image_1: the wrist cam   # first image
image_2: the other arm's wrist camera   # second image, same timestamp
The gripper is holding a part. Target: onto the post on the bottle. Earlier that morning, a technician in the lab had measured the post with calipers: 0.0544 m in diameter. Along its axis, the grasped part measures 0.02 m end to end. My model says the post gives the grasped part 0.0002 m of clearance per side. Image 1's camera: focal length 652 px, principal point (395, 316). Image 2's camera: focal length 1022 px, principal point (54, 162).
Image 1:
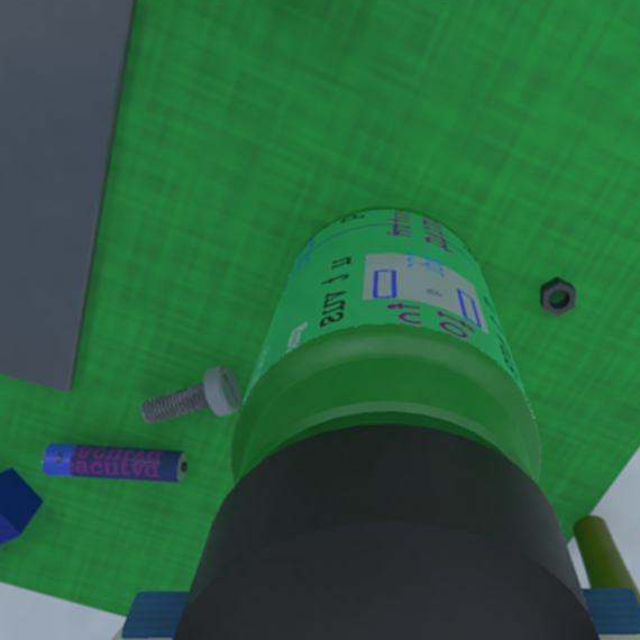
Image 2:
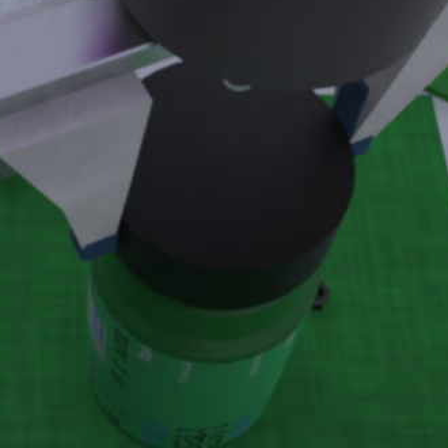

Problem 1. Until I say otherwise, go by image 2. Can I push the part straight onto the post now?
Yes. It's lined up and straight, so guide it straight on.
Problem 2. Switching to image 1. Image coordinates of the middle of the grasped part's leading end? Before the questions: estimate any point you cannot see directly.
(386, 570)
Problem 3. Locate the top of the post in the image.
(386, 538)
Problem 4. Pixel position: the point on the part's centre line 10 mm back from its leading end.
(386, 623)
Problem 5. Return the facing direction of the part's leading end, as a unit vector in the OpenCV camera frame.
[-0.01, -0.43, 0.90]
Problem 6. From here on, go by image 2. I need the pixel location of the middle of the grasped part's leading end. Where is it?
(216, 201)
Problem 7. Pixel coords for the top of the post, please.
(212, 215)
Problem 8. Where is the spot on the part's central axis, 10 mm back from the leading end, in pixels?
(221, 179)
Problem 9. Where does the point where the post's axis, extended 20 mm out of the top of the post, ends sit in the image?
(222, 172)
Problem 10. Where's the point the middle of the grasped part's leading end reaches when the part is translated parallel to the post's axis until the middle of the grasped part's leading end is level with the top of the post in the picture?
(213, 215)
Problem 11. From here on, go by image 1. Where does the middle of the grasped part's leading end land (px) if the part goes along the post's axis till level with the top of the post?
(386, 538)
